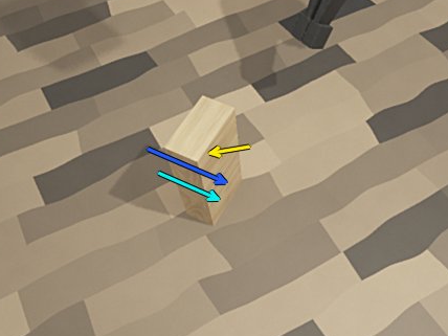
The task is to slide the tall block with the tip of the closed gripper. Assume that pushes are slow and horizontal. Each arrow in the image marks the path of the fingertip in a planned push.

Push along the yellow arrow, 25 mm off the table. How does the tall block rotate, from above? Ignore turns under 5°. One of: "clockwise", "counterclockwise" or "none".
counterclockwise
